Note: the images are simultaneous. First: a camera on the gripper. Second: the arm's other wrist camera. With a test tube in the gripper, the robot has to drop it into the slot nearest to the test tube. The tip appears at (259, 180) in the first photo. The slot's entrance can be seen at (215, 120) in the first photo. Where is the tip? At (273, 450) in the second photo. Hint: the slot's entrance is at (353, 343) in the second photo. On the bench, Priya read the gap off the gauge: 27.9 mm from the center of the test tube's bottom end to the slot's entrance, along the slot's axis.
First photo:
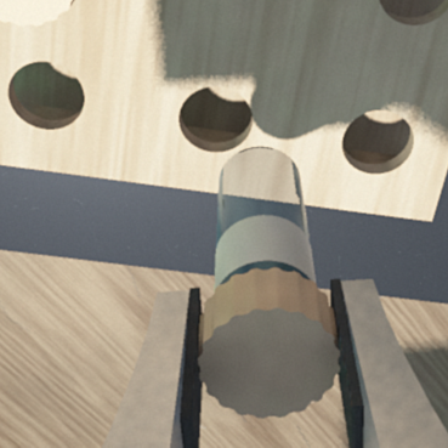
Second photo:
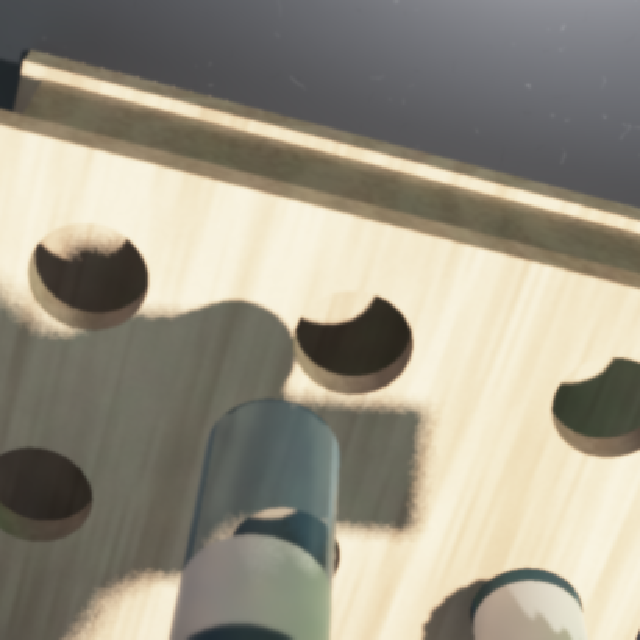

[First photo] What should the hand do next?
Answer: Shift the test tube 10.3 mm left. Then guide it straight in.
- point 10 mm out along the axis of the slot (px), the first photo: (213, 139)
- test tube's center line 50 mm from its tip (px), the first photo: (268, 344)
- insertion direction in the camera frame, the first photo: [-0.04, -0.43, 0.90]
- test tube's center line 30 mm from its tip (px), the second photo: (252, 618)
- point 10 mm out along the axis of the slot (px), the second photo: (352, 381)
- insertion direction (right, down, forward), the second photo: [0.03, -0.36, 0.93]
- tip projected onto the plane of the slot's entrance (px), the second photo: (283, 336)
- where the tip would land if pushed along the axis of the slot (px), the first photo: (258, 120)
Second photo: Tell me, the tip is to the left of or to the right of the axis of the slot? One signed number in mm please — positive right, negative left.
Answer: -10.3
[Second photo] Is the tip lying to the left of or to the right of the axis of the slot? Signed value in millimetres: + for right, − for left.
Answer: -10.3
